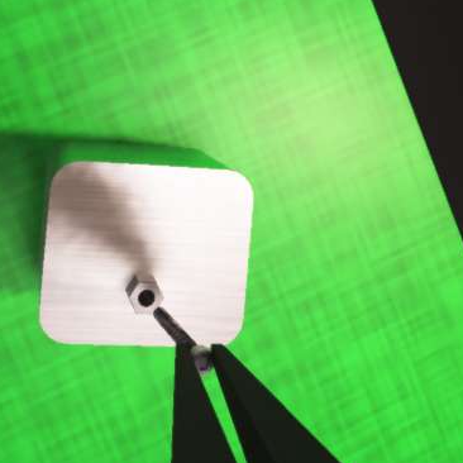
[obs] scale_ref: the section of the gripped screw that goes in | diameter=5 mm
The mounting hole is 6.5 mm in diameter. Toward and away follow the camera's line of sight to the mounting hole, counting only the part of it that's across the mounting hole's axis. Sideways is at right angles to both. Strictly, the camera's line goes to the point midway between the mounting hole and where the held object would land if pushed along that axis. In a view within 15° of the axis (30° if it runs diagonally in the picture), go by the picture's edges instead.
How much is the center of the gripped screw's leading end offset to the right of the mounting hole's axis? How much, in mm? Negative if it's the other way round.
1.9
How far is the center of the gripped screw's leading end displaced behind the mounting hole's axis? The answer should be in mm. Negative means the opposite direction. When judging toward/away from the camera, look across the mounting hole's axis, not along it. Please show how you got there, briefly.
Tip at (159, 313), mounting hole at (146, 298)
Gap along the axis ≈ 6.8 mm
Pushed straight in, it lands at (154, 303)
Its miss has a component of 8.0 px away from the viewer
Scale that way ≈ 2.66 px/mm
Offset = 8.0 / 2.66 = 3.0 mm
Final answer: 3.0
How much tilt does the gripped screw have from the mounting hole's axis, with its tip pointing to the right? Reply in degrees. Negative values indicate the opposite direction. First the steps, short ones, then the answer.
Tip at (159, 313)
30 mm back along its center line: (204, 364)
If it were straight, that would be at (184, 367)
The difference has a component of 19.0 px to the right
At about 3.39 px/mm, that's 19.0 / 3.39 = 5.6 mm
Its back end leans asin(5.6 / 30) = 11° that way, so its tip points to the left
Final answer: -11
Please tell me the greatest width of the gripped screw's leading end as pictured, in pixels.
14
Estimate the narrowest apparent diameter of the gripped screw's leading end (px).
12
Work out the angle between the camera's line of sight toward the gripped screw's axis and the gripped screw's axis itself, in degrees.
37
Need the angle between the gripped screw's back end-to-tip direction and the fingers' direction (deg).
18
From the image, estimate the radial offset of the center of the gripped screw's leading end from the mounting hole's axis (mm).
3.6
